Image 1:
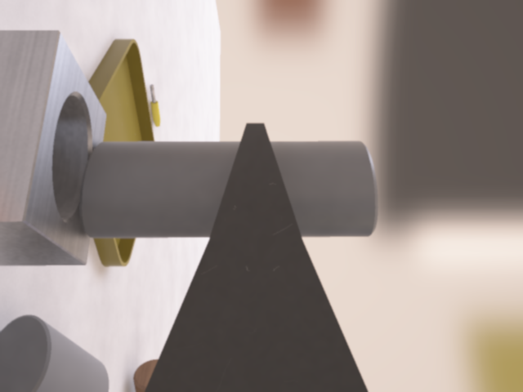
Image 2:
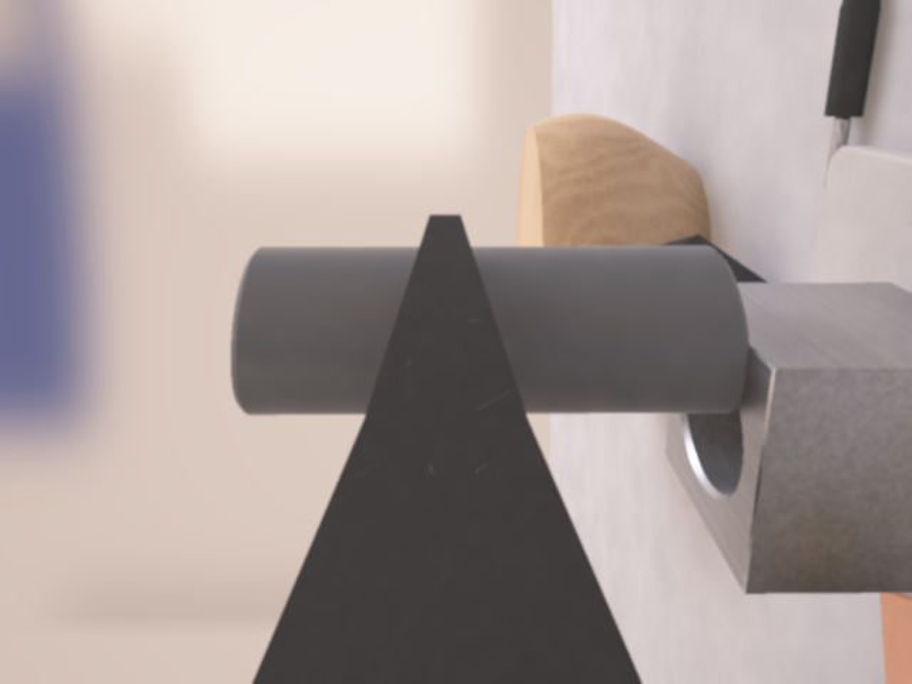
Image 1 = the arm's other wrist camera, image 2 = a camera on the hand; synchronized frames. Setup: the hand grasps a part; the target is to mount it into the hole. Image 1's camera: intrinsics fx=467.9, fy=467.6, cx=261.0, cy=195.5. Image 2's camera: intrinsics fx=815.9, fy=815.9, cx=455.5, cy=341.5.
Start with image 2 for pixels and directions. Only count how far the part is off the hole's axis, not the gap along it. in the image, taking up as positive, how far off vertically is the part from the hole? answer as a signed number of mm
+17.2 mm

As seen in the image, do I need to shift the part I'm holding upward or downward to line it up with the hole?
downward

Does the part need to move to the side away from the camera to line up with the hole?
Yes

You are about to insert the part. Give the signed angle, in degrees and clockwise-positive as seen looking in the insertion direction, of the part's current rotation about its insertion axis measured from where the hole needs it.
+25°

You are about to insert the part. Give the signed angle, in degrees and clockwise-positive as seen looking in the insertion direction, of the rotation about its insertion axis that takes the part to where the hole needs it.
-25°
